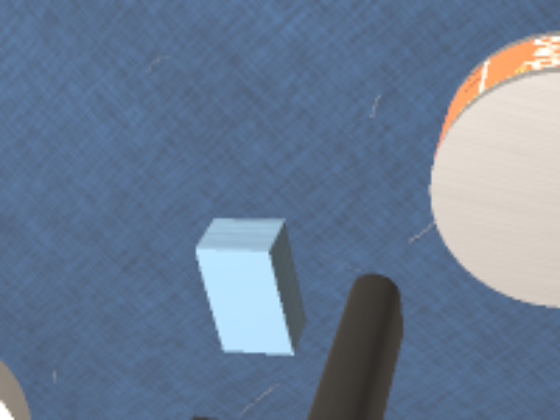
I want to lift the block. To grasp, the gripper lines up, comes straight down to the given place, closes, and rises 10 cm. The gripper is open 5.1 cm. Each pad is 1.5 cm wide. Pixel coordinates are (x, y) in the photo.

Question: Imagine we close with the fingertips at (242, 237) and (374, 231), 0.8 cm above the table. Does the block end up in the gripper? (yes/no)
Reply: no
